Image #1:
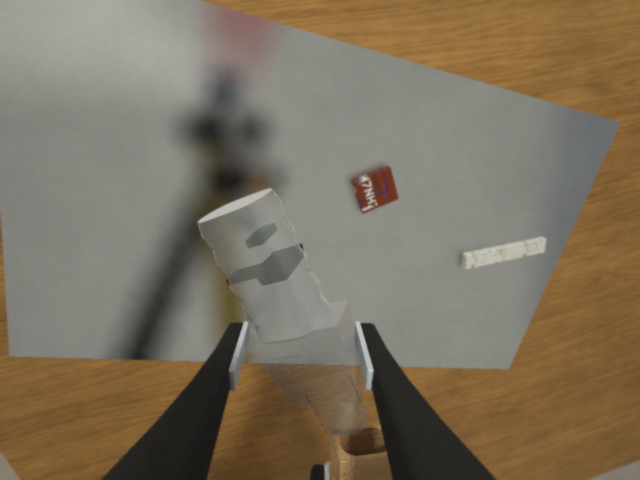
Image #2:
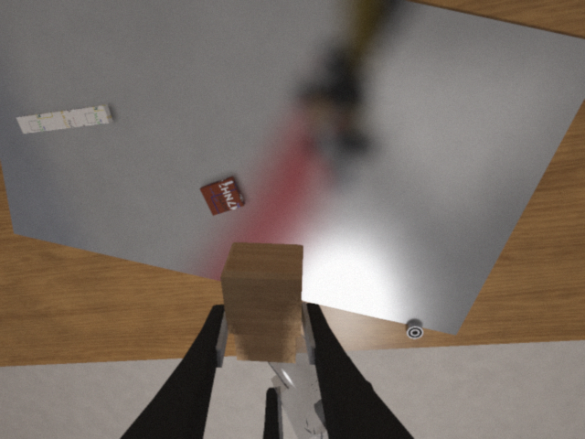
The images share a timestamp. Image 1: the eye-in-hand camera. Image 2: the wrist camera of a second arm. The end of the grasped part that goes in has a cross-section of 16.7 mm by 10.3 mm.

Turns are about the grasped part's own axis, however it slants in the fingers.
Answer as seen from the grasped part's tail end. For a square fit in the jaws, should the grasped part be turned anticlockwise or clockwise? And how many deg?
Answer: 22° anticlockwise
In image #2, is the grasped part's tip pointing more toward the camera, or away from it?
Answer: toward
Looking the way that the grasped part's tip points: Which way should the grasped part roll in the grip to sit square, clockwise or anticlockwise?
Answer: anticlockwise
